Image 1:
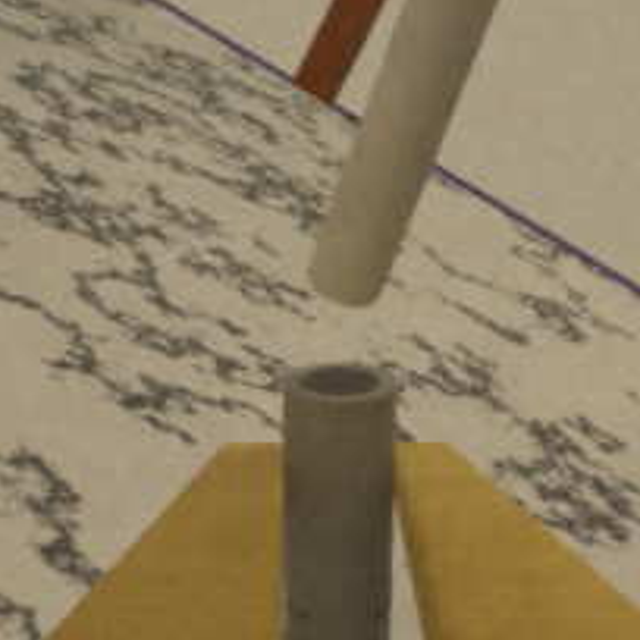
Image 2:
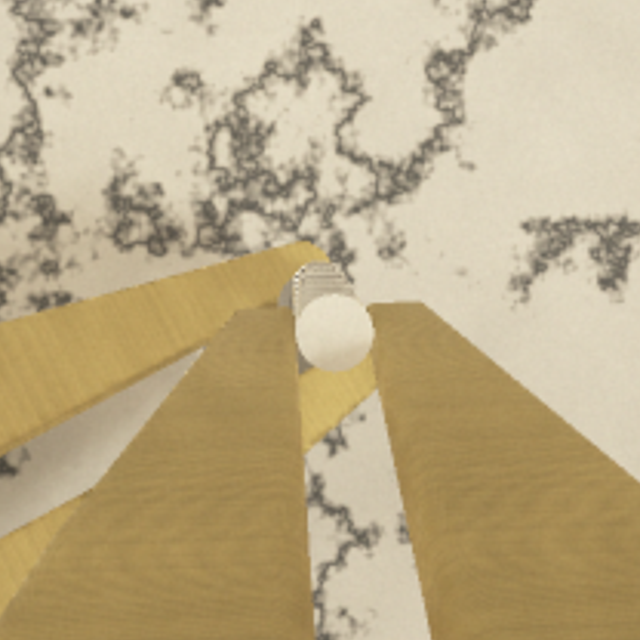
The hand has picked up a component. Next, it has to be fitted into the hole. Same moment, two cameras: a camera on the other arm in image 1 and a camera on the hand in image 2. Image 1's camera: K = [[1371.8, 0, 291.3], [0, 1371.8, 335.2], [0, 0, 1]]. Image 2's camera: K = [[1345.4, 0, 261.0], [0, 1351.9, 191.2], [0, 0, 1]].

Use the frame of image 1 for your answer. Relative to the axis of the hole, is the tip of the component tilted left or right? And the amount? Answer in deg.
left, 18°
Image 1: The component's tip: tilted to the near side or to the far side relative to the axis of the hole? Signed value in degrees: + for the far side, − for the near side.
10
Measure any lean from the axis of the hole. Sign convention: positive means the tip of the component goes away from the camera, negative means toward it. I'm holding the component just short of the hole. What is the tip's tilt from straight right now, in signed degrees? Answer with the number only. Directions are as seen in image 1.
10
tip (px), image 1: x=341, y=288
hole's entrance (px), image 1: x=340, y=381
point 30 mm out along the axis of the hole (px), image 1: x=343, y=109
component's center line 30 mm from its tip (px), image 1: x=440, y=29
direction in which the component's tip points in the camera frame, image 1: [-0.31, 0.83, 0.47]
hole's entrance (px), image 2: x=317, y=306
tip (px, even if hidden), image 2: x=319, y=288
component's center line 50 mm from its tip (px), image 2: x=332, y=326
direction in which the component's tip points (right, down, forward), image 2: [0.01, -0.02, 1.00]
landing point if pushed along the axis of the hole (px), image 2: x=317, y=306
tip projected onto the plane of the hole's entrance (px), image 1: x=339, y=381
